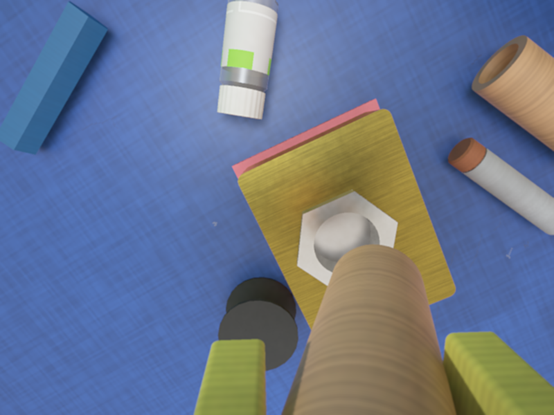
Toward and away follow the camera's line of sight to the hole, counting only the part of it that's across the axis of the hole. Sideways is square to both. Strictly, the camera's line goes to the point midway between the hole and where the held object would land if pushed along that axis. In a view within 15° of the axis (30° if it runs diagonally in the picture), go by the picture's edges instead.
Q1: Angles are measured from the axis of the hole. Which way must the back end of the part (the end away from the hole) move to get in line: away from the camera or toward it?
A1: Away from the camera

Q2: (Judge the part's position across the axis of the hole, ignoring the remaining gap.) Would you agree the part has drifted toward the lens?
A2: Yes

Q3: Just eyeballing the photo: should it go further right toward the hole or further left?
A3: It should go further left.

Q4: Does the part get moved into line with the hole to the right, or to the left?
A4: left

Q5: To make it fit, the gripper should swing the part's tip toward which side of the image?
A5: Left
